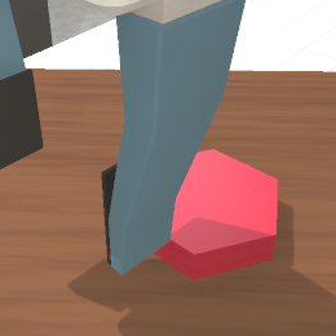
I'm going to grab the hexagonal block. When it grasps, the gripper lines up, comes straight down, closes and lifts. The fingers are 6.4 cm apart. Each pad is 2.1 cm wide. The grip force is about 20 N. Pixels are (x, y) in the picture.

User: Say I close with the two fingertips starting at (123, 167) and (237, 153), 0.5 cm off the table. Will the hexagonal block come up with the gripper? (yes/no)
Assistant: no
